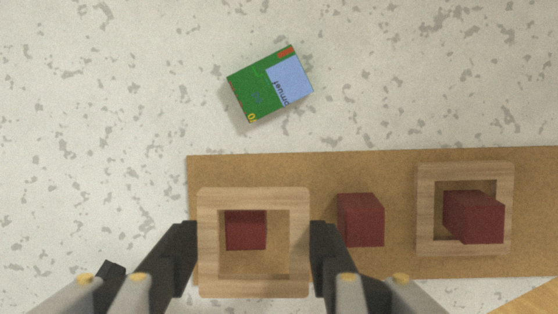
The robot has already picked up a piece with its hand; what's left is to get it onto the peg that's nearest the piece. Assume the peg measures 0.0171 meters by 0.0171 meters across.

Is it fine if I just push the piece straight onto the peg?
Not yet. Tilt the piece's back end 2 degrees away from the viewer, pivoting on its leading end. Shift the piece 0.0045 m to the left. Then push it straight on.
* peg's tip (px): [244, 231]
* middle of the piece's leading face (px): [254, 240]
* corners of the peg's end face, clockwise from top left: [226, 215], [262, 214], [263, 248], [228, 249]
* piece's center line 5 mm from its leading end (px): [253, 243]
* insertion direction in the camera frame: [0.00, -0.17, 0.99]
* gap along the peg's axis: 0.0055 m
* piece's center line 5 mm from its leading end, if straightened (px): [253, 244]
